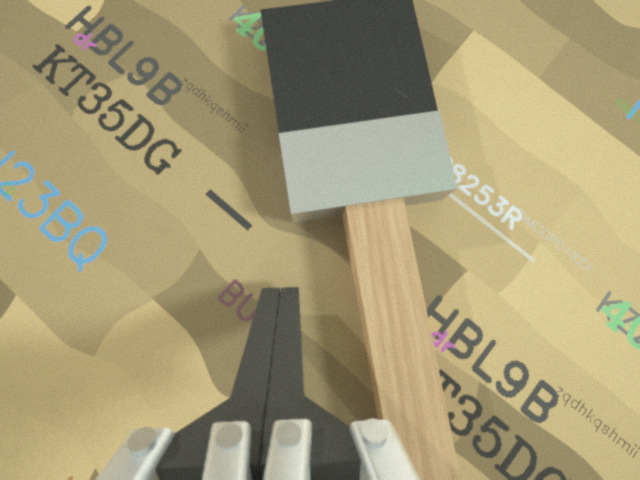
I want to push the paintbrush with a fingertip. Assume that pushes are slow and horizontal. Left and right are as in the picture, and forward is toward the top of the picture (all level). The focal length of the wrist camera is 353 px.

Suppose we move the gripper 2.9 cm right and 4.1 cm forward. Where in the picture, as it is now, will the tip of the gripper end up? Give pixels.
(371, 173)

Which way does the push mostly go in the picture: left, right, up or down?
up

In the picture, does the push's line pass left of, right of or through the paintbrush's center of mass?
Through it

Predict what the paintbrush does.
It slides along with almost no turn.

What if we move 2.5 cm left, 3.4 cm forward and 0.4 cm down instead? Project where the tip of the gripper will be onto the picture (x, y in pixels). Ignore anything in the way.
(210, 198)
